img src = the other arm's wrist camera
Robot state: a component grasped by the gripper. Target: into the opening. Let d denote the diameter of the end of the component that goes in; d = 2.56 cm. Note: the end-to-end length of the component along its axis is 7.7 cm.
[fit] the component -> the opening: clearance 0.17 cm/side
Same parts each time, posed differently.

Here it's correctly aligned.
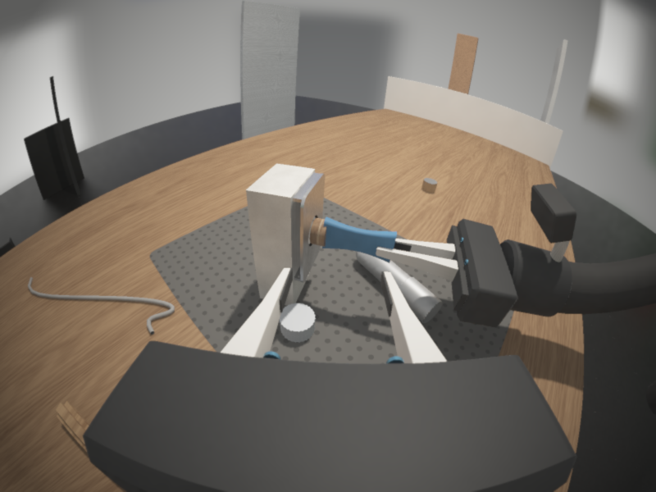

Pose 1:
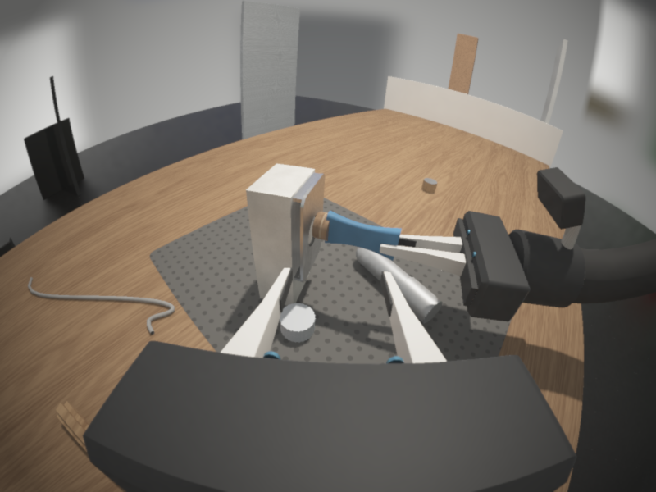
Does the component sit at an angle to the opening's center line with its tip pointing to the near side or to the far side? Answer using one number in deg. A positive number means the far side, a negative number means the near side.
3

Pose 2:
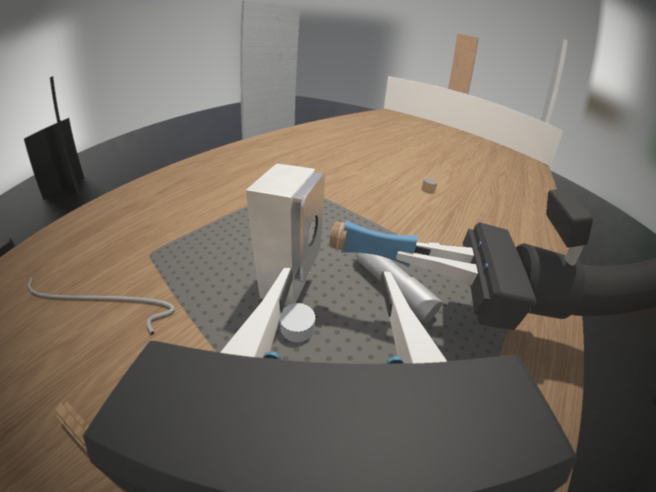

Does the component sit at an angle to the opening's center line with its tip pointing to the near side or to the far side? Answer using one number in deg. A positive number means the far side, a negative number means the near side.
0

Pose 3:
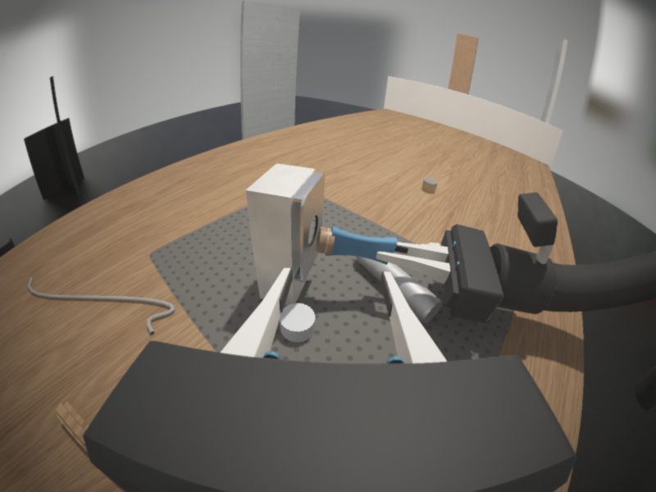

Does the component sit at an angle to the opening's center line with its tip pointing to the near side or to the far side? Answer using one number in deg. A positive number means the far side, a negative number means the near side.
-19

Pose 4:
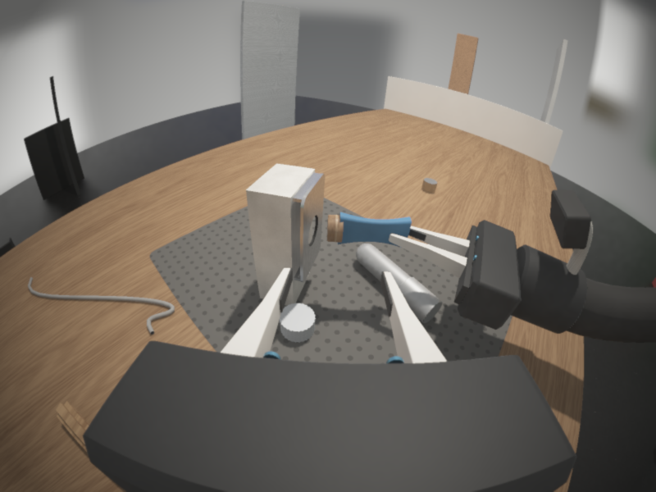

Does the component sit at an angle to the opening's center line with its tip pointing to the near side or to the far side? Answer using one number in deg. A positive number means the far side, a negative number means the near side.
-12

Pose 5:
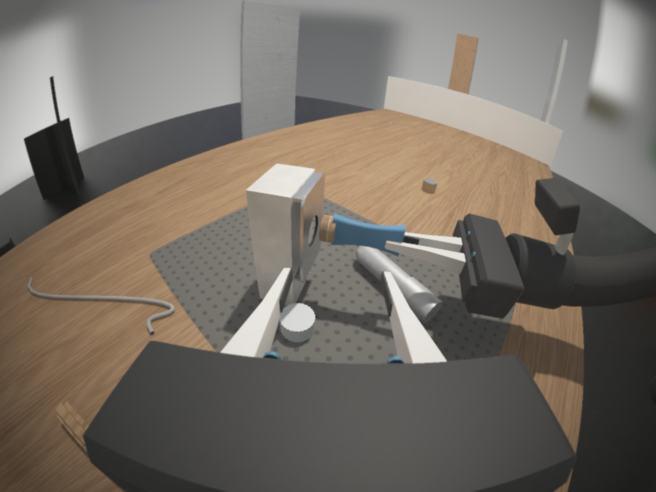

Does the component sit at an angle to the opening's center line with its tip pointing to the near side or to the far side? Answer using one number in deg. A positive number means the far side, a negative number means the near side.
-3

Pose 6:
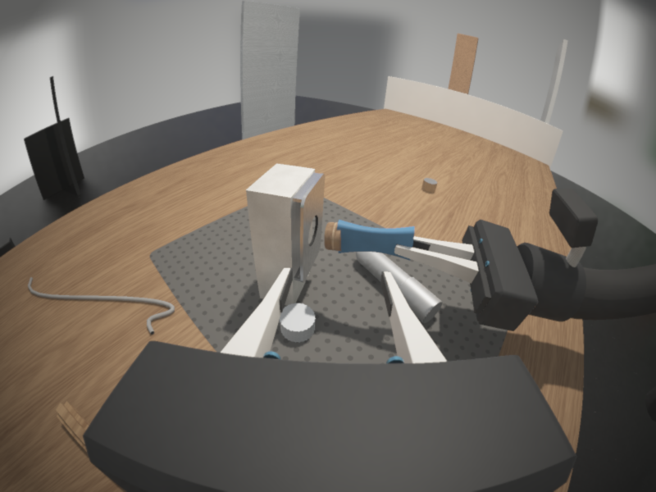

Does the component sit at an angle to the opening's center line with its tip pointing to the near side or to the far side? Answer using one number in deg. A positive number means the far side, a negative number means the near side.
3

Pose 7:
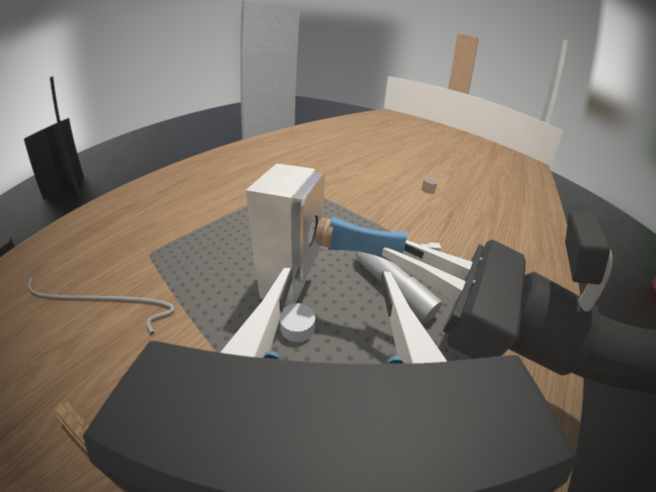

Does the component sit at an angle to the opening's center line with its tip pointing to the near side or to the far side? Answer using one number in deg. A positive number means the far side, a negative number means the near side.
0
